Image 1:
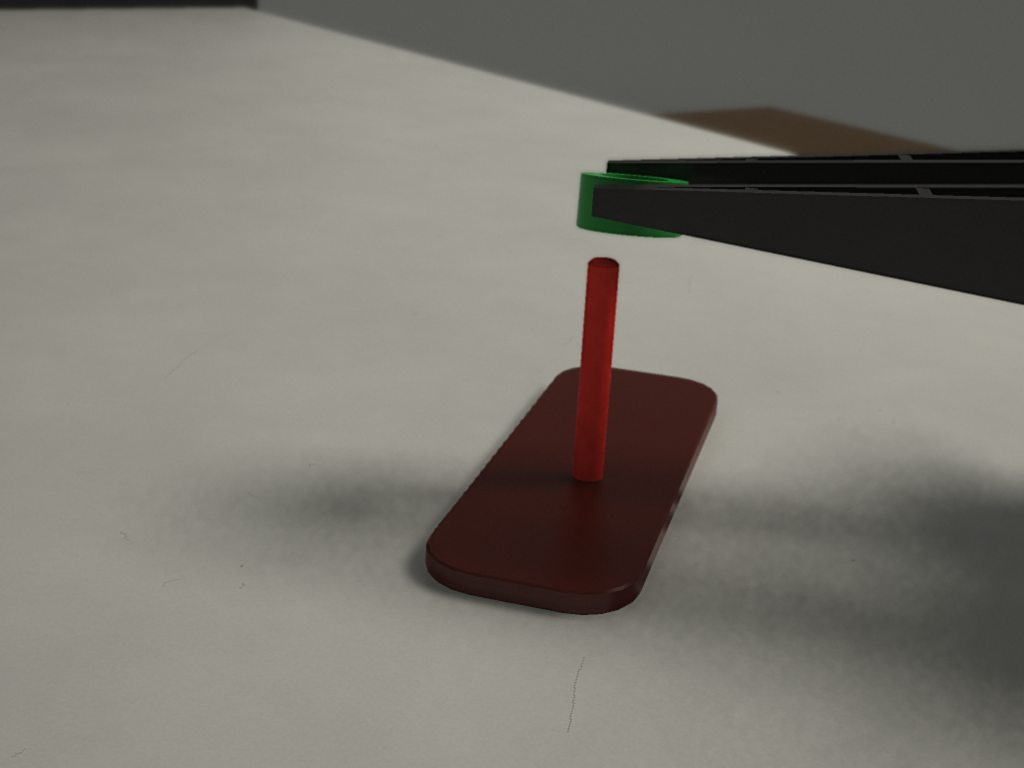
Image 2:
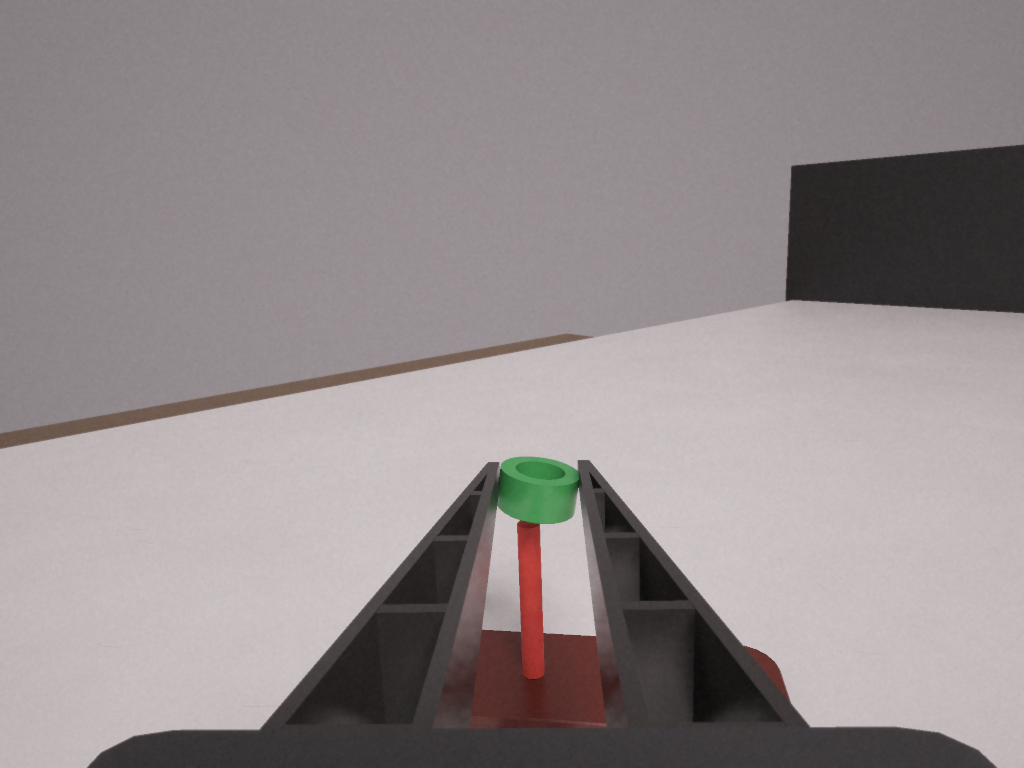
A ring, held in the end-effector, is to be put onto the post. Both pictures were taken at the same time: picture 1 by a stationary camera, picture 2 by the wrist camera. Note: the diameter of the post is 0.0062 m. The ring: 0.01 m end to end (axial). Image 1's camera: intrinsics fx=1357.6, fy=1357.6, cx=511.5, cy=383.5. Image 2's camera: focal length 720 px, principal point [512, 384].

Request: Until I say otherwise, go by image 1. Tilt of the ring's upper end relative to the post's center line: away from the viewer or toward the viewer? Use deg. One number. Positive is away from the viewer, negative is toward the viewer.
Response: 9
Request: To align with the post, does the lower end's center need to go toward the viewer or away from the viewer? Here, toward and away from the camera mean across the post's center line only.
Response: Toward
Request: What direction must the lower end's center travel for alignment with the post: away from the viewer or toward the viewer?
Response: Toward
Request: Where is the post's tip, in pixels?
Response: [604, 260]
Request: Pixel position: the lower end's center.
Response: [628, 231]
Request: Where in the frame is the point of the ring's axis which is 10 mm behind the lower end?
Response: [634, 178]
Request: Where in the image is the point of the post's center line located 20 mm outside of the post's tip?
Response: [611, 156]
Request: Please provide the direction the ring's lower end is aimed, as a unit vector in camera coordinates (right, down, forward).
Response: [-0.08, 0.98, 0.20]
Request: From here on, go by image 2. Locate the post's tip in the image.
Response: [528, 521]
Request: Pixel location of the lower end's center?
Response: [535, 507]
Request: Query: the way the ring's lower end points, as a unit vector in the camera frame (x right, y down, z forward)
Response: [-0.12, 0.97, 0.23]
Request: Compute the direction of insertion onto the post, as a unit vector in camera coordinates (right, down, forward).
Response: [0.04, 0.98, 0.22]
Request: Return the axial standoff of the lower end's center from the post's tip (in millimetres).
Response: 5.5 mm
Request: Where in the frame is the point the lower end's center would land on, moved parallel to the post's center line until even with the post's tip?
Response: [535, 527]
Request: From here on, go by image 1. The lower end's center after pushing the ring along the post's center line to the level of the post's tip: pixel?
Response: [626, 259]
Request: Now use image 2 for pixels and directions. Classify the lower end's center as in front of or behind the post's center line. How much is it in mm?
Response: In front, 4.2 mm
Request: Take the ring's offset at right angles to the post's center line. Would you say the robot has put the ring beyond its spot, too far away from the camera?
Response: No
